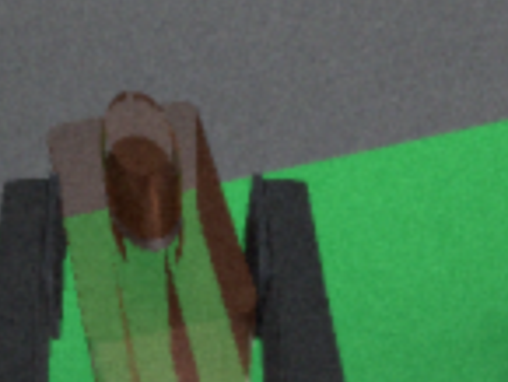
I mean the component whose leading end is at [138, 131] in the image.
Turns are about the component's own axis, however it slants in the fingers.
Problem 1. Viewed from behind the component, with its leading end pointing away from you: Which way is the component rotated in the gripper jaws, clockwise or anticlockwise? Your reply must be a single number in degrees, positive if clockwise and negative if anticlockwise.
11.9
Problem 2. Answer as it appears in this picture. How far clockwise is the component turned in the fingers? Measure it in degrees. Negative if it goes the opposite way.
-11.9
